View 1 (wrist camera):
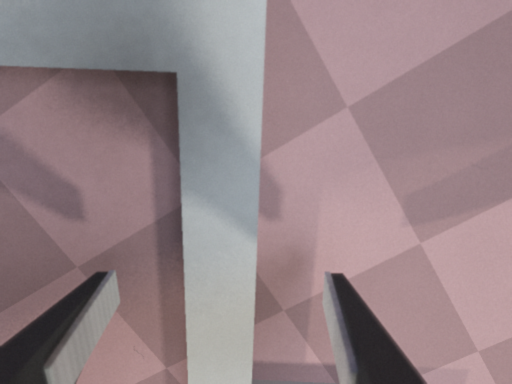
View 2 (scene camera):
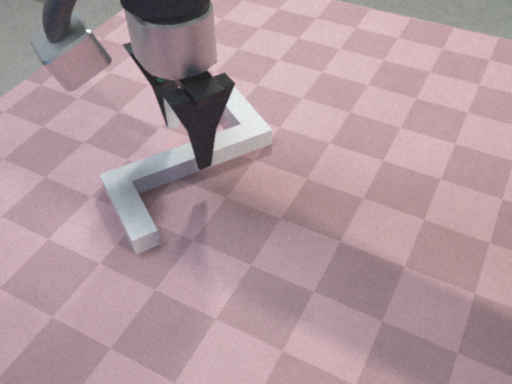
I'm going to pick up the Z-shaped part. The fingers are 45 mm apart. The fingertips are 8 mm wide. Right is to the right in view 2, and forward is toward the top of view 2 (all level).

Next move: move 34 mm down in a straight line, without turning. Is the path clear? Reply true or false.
false
